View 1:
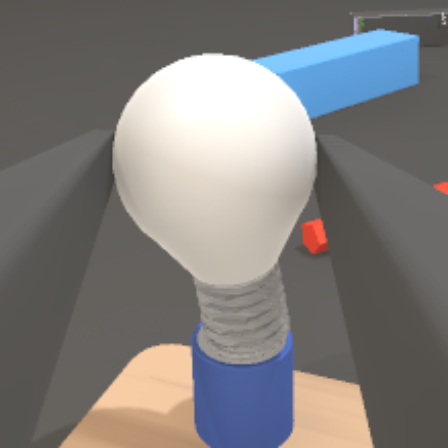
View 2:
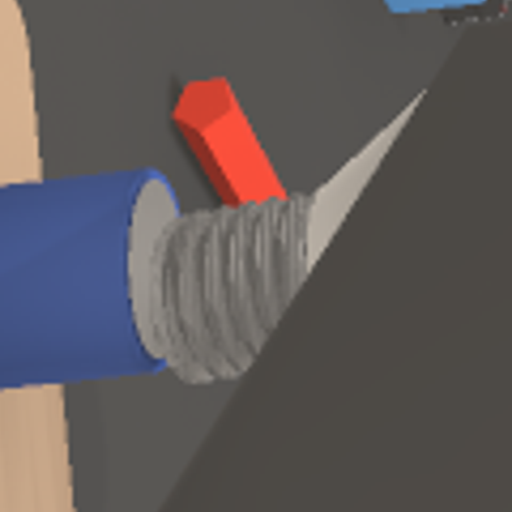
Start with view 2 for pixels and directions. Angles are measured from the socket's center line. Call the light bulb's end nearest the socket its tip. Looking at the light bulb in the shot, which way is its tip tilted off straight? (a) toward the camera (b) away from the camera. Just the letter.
b
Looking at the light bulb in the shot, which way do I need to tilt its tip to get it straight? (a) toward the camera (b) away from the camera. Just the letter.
a
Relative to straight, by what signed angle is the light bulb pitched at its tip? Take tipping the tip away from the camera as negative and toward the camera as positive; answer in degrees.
-9°
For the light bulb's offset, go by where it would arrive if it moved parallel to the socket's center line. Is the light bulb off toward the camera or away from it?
toward
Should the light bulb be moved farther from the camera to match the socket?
Yes
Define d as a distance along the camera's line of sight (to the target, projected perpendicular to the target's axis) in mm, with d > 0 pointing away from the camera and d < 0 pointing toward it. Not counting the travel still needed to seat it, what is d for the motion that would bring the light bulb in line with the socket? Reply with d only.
2.9
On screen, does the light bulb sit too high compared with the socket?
No
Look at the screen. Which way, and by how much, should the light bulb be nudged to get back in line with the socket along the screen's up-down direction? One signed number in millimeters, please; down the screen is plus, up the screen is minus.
-3.4 mm
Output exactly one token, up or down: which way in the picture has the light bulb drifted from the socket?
down
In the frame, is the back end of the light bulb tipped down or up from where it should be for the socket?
up
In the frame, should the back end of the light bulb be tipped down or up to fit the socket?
down
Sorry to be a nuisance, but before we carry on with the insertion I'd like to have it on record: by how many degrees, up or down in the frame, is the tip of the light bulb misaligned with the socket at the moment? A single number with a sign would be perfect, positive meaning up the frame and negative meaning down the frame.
-4°
